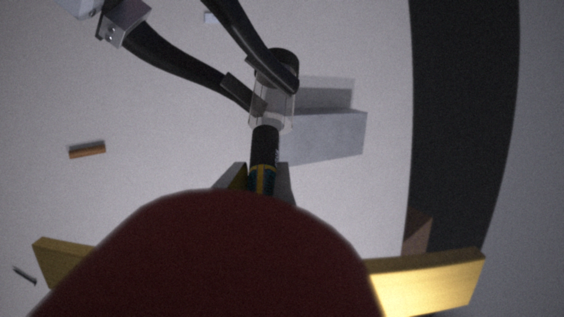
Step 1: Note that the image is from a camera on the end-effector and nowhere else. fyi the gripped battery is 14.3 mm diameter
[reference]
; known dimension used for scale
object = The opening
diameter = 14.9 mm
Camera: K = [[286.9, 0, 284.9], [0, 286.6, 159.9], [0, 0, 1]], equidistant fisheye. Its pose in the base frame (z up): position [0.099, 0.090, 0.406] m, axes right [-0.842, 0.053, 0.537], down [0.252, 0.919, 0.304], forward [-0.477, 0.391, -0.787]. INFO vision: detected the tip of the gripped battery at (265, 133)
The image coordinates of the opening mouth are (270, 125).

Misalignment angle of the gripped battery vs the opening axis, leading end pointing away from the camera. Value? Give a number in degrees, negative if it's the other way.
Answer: 11

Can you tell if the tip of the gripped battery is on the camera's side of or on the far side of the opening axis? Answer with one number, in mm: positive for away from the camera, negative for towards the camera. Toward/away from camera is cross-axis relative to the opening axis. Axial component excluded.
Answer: 3.0

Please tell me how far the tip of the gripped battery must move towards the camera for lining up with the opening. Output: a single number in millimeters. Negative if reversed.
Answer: 3.0

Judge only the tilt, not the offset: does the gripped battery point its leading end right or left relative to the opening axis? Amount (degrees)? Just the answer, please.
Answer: left, 3 deg
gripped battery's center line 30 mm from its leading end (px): (263, 181)

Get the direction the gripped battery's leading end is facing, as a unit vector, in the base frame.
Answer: [-0.48, -0.52, -0.71]
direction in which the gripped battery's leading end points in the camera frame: [0.00, -0.81, 0.59]
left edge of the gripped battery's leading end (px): (252, 132)
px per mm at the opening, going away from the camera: 1.0
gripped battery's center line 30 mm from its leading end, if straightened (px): (259, 186)

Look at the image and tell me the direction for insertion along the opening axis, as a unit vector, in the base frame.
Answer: [-0.49, -0.66, -0.57]
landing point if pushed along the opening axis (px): (266, 127)
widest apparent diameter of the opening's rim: 28 px
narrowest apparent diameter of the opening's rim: 15 px
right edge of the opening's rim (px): (283, 127)
